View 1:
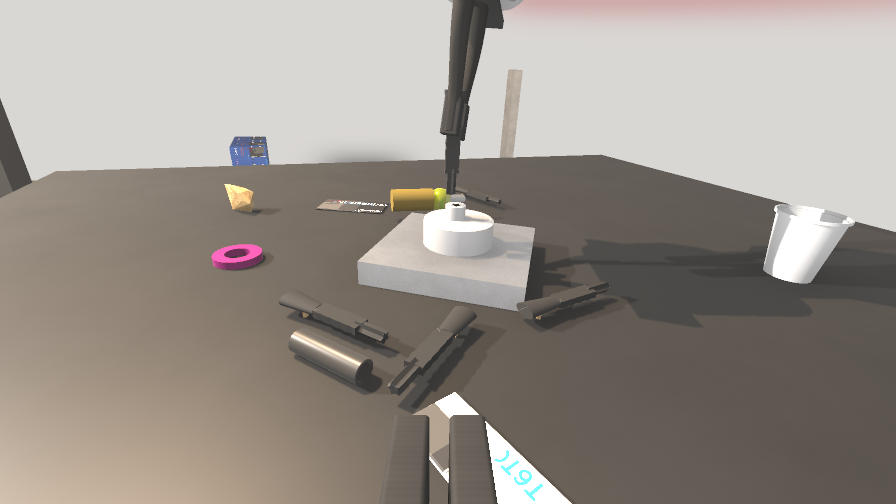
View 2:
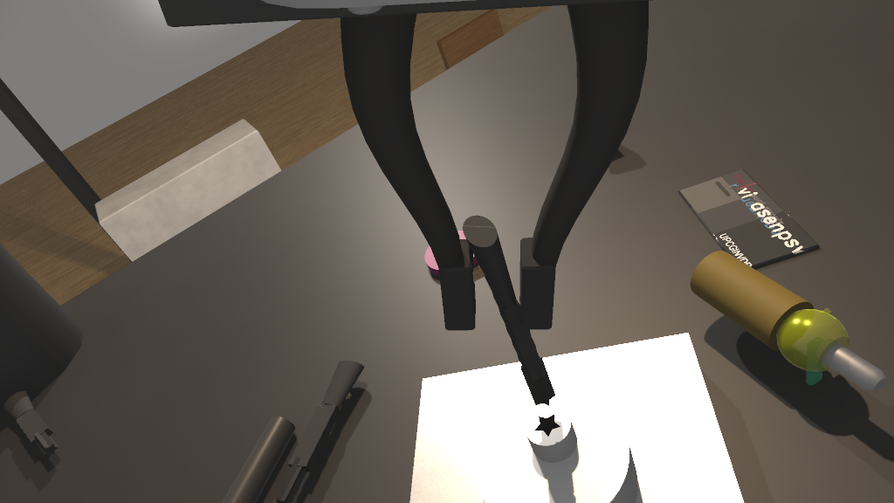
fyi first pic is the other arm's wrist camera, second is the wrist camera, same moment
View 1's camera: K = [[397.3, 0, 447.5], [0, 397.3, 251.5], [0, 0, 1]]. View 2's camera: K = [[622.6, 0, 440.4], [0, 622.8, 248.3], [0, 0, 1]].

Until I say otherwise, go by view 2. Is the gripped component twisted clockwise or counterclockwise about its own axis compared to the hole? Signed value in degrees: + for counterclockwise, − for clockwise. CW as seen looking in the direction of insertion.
22

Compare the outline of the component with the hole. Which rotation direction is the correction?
Clockwise

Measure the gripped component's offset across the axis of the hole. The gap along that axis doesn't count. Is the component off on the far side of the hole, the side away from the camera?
Yes

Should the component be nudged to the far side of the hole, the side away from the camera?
No

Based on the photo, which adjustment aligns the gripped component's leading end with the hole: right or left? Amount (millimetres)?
2 mm left

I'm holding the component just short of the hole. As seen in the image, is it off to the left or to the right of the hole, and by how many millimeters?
To the right, 2 mm
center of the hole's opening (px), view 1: (455, 204)
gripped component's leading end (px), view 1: (450, 193)
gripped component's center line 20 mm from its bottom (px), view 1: (451, 163)
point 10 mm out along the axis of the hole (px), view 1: (456, 190)
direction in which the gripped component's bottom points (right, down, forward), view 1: [-0.05, 0.91, 0.40]
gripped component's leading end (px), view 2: (544, 397)
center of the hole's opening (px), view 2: (547, 424)
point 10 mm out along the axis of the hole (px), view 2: (539, 404)
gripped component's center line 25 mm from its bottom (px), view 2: (522, 340)
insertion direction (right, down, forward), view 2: [0.33, 0.74, 0.59]
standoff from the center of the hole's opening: 7 mm
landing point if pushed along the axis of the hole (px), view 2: (549, 411)
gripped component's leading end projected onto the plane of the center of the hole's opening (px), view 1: (449, 203)
